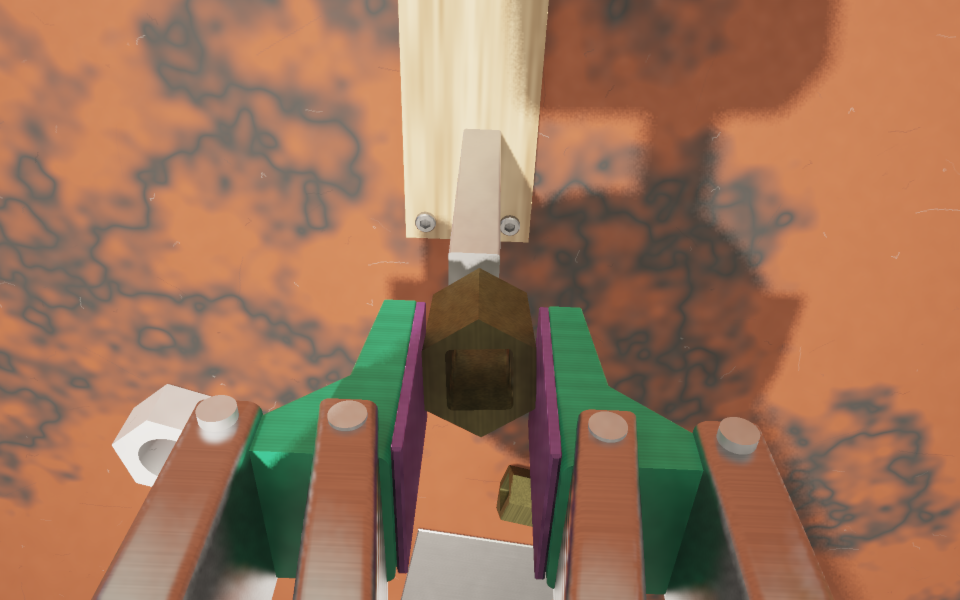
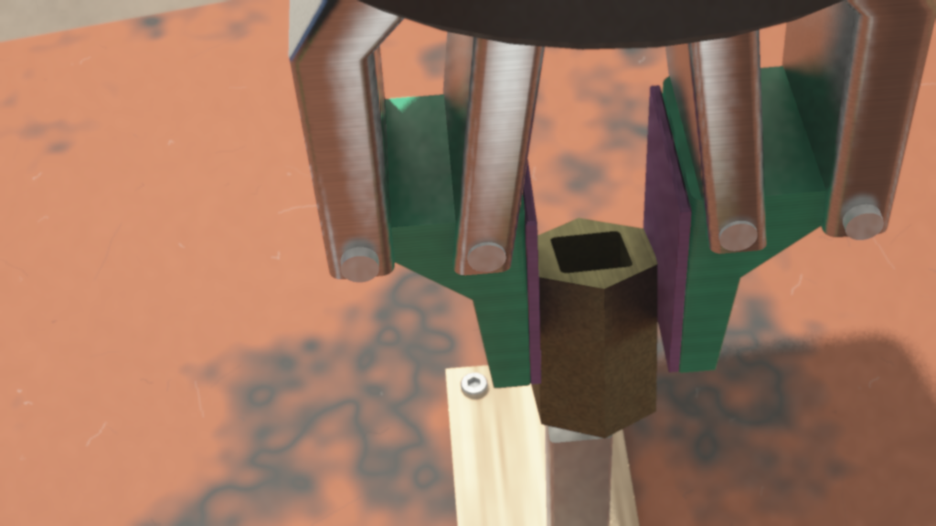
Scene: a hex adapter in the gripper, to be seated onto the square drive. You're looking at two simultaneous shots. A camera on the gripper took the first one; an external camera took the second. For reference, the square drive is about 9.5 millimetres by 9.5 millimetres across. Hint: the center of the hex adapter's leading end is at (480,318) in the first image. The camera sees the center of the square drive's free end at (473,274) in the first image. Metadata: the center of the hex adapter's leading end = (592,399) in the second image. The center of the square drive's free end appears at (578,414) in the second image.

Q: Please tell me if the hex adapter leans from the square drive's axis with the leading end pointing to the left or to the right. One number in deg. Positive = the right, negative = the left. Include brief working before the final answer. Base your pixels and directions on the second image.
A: Leading end at (592,399)
20 mm back along its center line: (591,283)
If it were straight, that would be at (594,309)
The difference has a component of 3.7 px to the left
At about 7.33 px/mm, that's 3.7 / 7.33 = 0.5 mm
Its rear end leans asin(0.5 / 20) = 1° that way, so its leading end points to the right
=> 1
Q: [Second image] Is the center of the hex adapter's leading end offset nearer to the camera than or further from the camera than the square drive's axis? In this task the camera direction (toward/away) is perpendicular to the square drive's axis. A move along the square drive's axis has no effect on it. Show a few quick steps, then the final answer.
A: The second image: leading end at (592,399), square drive at (578,414)
The first image: leading end at (480,318), square drive at (473,274)
Let g be the gap along the axis, d the offset away from the second image's camera, and s the offset to the right in the second image
s ≈ 2.1 mm
In the second image it looks 2.2 mm out along the axis: 0.6 g + 0.8 d - 0.01 s = 2.2
In the first image it looks 7.7 mm out along the axis: 0.56 g - 0.83 d + 0.09 s = 7.7
Solving: g = 8.3 mm, d = -3.4 mm
=> nearer
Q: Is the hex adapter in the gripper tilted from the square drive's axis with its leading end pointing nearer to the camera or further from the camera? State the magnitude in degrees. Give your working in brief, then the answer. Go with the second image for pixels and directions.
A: Leading end at (592,399)
20 mm back along its center line: (591,283)
If it were straight, that would be at (594,309)
The difference has a component of 30.3 px further from the camera
At about 5.48 px/mm, that's 30.3 / 5.48 = 5.5 mm
Its rear end leans asin(5.5 / 20) = 16° that way, so its leading end points nearer to the camera
=> 16° nearer
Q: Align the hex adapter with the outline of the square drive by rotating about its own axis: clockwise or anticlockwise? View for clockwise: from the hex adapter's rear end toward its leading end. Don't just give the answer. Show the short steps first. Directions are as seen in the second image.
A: Across its leading end, its midline runs from (535,406) to (649,393)
Matched to the square drive, that would run from (535,404) to (649,395)
So it's rolled about 3° anticlockwise
=> clockwise
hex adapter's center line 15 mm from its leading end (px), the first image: (480,352)
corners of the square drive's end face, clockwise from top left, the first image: (448,252), (500,254), (497,296), (448,294)
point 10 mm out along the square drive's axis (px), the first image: (471,306)
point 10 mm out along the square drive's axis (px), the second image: (578,373)
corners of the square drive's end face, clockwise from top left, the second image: (543,392), (605,387), (613,437), (550,443)
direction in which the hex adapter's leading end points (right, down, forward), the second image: [0.05, 0.85, 0.52]
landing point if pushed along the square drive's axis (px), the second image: (591,433)
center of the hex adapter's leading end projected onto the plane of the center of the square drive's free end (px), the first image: (481,291)
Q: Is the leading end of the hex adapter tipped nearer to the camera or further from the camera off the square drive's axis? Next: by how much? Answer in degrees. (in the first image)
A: 16° further
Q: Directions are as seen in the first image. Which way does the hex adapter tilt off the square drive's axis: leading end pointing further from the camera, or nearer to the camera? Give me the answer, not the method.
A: further
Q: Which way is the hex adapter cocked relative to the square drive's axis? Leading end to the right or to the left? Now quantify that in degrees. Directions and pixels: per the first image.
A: 0°
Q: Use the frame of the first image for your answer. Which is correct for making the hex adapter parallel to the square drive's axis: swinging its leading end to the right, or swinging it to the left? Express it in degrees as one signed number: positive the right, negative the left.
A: 0
